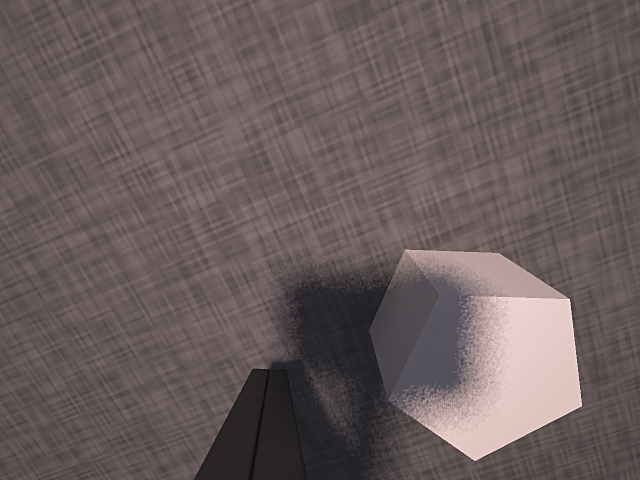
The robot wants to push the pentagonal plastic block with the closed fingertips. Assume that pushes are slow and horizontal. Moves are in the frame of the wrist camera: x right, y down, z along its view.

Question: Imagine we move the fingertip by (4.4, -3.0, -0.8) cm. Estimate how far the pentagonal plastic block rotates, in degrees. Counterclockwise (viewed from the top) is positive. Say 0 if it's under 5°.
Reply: -39

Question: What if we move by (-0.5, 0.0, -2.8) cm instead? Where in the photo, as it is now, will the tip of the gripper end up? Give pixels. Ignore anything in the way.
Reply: (218, 455)
